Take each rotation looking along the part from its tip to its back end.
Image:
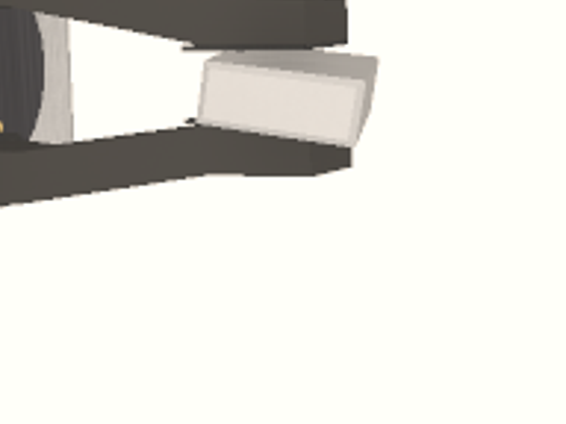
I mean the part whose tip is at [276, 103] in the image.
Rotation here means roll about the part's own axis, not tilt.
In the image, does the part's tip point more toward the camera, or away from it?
Toward
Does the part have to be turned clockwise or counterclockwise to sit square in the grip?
Counterclockwise
